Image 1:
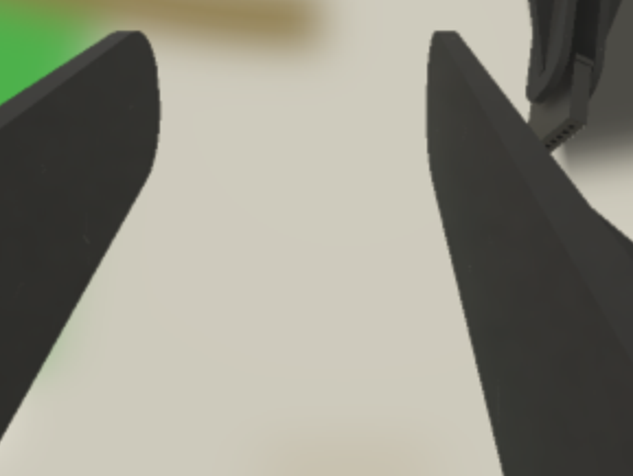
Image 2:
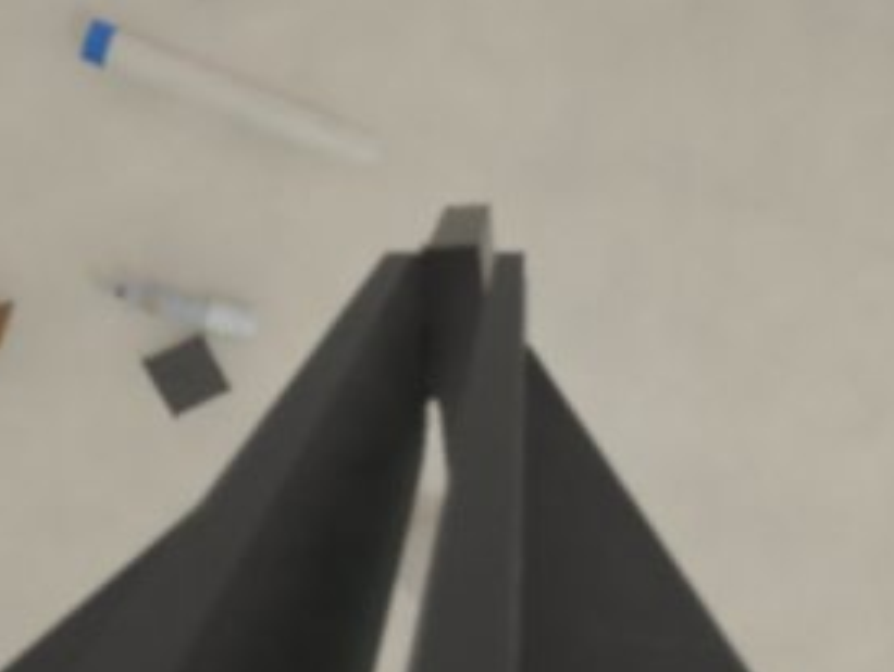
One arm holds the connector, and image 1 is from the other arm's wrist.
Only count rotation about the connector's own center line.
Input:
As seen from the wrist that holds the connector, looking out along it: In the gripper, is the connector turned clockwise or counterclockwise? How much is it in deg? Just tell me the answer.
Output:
counterclockwise, 4°
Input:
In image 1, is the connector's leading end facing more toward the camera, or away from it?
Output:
toward
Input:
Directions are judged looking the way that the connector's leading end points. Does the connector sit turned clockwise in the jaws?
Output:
no
